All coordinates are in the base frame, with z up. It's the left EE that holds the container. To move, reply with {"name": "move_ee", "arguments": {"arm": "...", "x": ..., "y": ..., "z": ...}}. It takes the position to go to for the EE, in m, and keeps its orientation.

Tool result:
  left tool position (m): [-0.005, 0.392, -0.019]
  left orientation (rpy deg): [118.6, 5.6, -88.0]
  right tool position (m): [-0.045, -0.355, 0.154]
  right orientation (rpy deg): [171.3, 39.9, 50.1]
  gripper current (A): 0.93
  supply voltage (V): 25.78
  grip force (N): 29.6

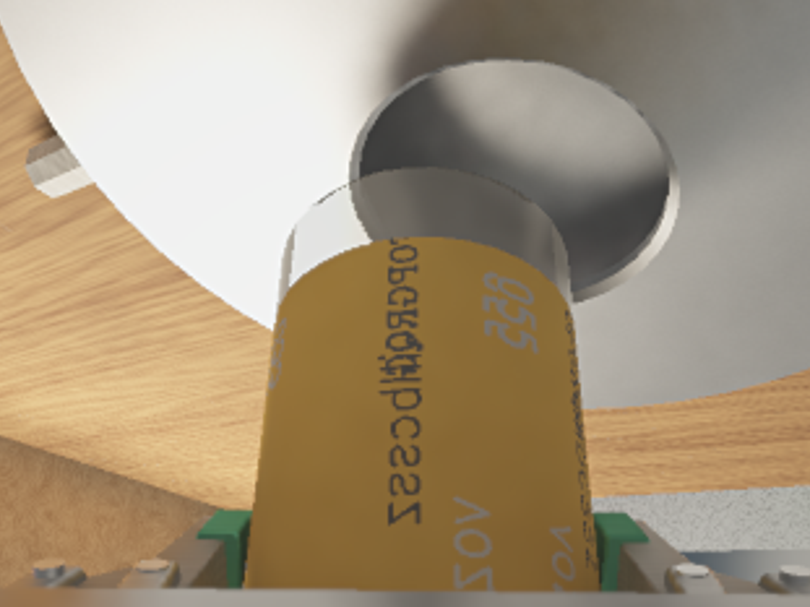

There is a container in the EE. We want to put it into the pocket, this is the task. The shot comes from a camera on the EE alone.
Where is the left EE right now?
[-0.005, 0.392, -0.019]

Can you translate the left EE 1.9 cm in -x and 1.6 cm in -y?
{"name": "move_ee", "arguments": {"arm": "left", "x": -0.024, "y": 0.376, "z": -0.019}}
